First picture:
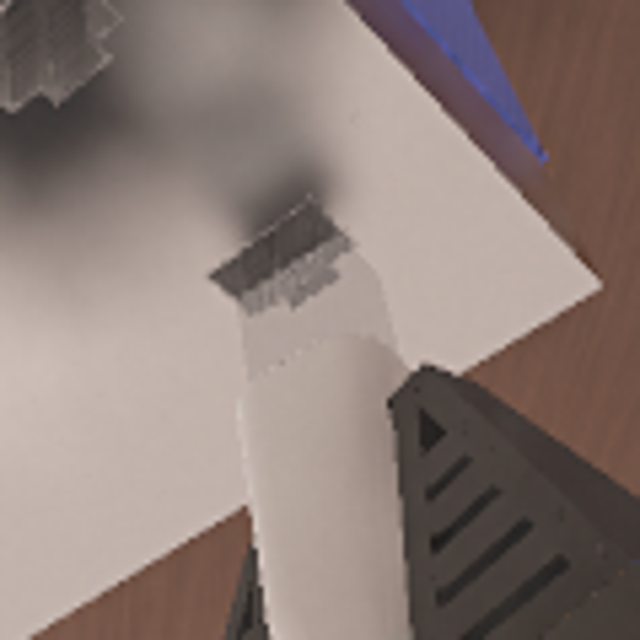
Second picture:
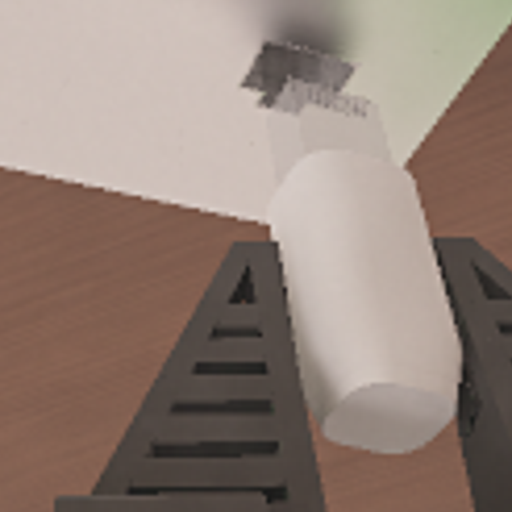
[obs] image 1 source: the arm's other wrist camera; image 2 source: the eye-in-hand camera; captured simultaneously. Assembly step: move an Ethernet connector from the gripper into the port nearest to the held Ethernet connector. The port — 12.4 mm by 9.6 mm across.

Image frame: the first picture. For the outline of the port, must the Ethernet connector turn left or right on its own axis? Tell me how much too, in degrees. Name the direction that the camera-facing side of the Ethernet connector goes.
0.8° left
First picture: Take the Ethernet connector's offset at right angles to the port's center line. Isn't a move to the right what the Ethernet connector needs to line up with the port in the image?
No
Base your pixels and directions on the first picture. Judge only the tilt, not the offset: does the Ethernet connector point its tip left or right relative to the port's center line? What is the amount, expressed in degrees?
2.3° right
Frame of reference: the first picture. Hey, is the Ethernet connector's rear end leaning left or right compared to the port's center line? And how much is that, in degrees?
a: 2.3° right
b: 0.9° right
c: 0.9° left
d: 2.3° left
d
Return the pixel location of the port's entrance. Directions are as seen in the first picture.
(281, 260)
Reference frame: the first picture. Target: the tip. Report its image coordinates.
(306, 285)
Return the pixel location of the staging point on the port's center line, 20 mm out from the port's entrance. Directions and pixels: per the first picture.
(318, 404)
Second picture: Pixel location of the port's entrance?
(298, 75)
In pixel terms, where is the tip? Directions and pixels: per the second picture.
(320, 108)
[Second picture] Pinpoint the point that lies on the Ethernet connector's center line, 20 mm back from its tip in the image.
(346, 227)
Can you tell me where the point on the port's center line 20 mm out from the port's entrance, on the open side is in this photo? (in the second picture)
(324, 192)
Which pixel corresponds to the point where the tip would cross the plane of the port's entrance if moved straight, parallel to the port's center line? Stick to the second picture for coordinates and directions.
(313, 78)
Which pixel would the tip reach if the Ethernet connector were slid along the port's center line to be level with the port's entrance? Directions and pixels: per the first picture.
(295, 247)
